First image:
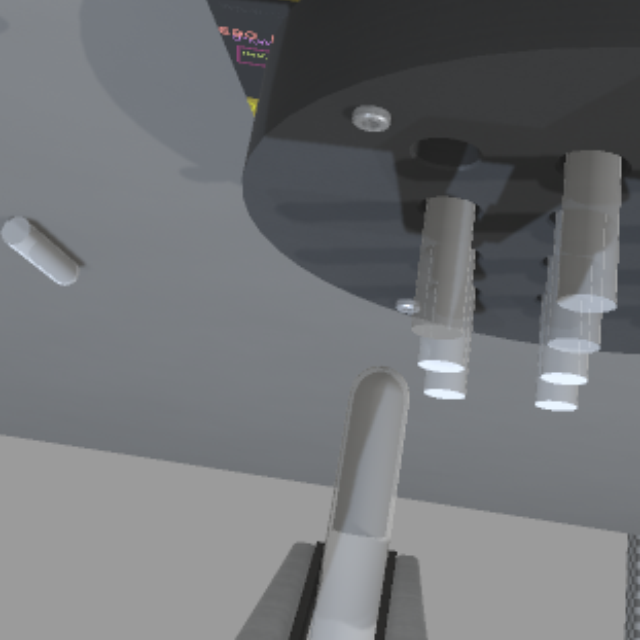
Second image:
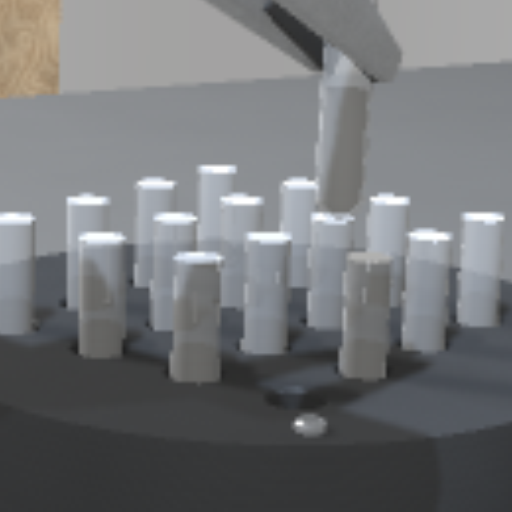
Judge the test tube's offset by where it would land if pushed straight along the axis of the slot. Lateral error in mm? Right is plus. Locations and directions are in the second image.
5.9 mm
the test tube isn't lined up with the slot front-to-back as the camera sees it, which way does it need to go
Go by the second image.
back, away from the camera
